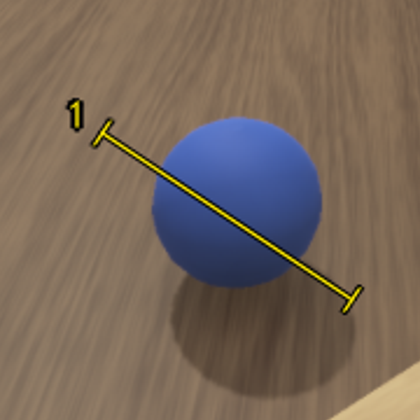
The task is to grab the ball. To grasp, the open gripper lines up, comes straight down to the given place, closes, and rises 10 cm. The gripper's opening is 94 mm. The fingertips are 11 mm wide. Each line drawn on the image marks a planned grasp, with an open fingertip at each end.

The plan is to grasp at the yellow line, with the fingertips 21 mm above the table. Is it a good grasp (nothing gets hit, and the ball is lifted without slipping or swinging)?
Yes.
